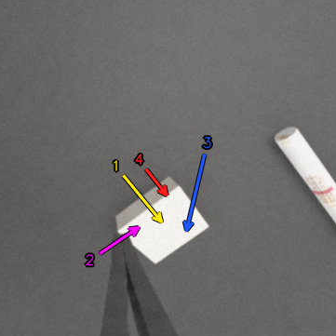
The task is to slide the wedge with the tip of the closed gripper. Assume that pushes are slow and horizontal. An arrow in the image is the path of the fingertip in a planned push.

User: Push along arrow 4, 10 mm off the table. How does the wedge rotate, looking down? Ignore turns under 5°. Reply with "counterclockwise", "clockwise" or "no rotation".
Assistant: clockwise
